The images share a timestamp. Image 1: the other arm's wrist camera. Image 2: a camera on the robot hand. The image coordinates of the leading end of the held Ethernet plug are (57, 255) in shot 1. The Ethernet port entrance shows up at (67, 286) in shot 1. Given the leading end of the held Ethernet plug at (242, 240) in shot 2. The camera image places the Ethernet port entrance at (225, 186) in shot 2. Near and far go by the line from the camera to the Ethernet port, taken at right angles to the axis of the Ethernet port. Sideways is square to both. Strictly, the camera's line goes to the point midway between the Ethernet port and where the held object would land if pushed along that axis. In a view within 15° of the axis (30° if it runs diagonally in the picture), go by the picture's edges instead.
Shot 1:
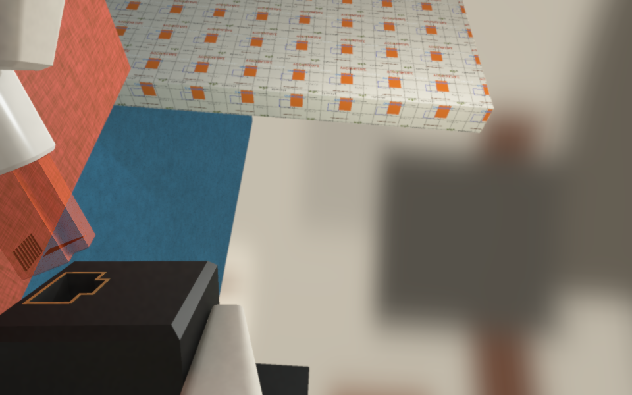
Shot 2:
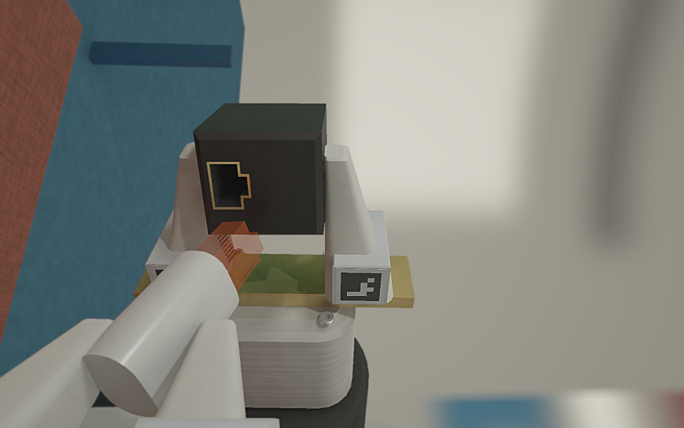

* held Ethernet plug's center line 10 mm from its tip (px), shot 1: (22, 199)
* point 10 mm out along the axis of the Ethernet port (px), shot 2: (215, 202)
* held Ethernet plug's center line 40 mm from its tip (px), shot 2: (132, 372)
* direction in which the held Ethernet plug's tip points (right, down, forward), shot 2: [0.31, -0.54, 0.79]
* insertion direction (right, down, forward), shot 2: [0.00, -0.44, 0.90]
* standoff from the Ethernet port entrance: 10.4 mm
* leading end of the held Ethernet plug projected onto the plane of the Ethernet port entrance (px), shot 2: (250, 221)
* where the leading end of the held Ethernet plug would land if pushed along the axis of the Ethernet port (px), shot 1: (66, 314)

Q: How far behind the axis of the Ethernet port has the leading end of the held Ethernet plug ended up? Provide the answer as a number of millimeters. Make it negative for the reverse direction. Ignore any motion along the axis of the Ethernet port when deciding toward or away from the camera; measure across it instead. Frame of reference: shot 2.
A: 6.3

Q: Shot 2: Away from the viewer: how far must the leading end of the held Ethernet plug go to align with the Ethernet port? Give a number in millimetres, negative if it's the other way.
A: -6.3

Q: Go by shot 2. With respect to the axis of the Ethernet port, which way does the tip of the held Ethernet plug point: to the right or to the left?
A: right

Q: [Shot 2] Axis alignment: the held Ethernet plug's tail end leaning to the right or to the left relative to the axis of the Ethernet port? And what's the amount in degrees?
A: left, 11 degrees

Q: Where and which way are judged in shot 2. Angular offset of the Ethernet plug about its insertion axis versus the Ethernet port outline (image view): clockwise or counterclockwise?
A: counterclockwise

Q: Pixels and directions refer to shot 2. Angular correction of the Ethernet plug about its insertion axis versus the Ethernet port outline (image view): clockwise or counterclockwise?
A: clockwise

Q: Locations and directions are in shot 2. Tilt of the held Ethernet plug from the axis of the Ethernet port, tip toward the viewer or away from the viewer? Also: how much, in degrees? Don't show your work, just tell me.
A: toward, 16 degrees

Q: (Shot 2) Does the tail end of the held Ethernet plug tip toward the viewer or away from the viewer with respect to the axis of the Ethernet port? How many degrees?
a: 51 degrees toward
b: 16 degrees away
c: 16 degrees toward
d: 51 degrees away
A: b

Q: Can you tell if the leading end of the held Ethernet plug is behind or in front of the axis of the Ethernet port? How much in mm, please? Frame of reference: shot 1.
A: in front, 11.6 mm

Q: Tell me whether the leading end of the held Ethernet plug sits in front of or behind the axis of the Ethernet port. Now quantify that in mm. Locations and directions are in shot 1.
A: in front, 11.6 mm

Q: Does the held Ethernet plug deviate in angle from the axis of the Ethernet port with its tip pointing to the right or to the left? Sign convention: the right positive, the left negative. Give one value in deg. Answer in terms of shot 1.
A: 19

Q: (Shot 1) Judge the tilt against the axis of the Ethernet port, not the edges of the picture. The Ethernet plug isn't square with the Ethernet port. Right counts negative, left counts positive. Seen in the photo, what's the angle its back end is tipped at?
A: 19°
